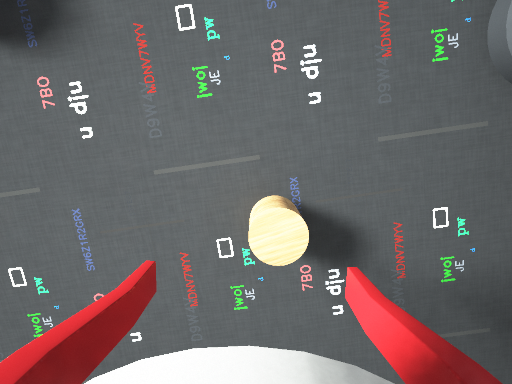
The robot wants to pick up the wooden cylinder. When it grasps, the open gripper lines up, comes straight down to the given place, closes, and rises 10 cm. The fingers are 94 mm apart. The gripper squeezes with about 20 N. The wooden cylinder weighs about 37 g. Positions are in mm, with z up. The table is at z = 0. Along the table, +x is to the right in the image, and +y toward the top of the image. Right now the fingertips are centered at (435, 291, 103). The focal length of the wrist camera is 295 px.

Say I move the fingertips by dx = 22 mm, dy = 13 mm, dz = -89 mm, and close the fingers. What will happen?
It's held firmly, and lifts cleanly.

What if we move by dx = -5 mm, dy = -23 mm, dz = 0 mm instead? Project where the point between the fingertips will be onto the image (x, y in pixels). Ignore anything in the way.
(240, 321)
